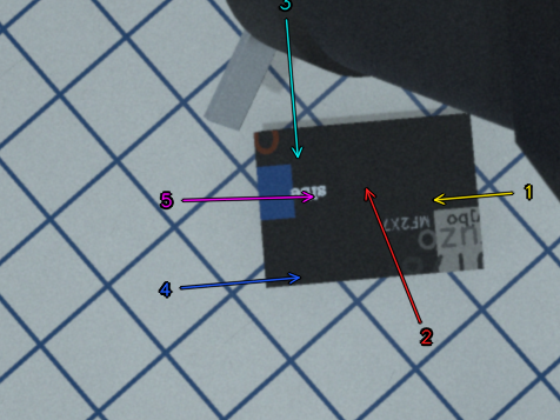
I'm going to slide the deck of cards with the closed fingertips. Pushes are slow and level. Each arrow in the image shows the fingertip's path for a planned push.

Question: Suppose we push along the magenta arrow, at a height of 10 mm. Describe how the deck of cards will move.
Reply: It slides along with almost no turn.

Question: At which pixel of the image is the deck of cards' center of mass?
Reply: (368, 196)

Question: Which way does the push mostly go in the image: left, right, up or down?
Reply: right

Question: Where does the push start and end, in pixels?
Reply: From (183, 200) to (312, 196)
